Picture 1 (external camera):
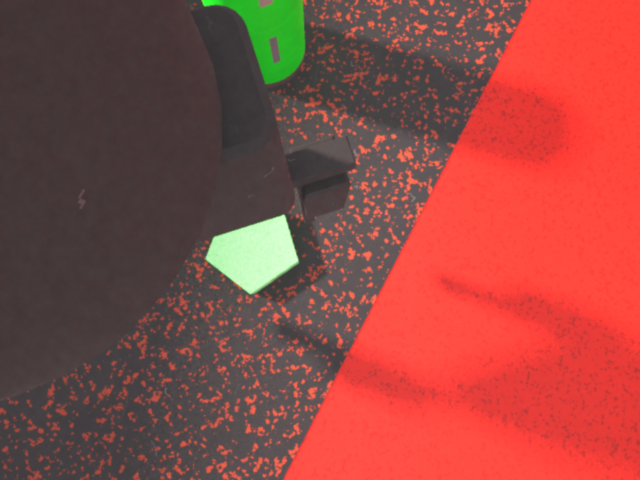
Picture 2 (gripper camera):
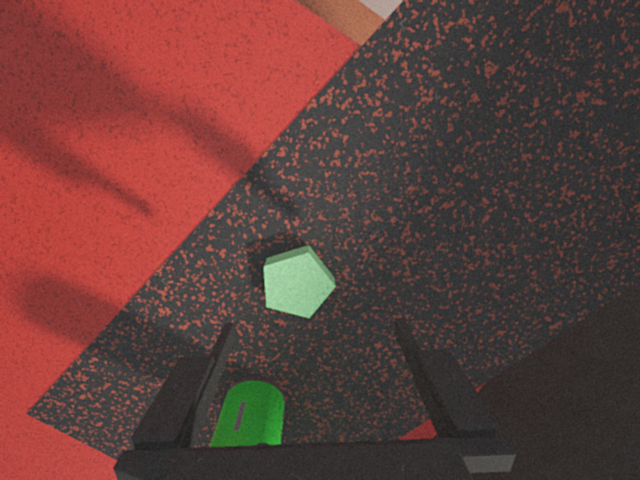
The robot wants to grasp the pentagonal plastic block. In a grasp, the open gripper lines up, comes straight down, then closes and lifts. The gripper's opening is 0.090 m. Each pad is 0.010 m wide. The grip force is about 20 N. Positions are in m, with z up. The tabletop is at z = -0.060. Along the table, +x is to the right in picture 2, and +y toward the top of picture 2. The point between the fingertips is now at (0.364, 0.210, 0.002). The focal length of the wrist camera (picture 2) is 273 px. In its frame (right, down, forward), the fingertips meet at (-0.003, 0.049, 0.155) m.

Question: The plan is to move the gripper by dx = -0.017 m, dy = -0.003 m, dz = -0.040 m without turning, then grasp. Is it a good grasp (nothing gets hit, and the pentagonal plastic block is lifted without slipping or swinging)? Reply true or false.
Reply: false

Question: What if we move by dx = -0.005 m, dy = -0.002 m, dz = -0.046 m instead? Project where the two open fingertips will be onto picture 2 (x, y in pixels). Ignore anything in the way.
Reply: (245, 289) and (368, 286)

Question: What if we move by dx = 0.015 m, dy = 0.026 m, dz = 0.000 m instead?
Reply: (258, 288) and (425, 284)

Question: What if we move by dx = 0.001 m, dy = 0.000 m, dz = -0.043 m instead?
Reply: (252, 289) and (378, 286)
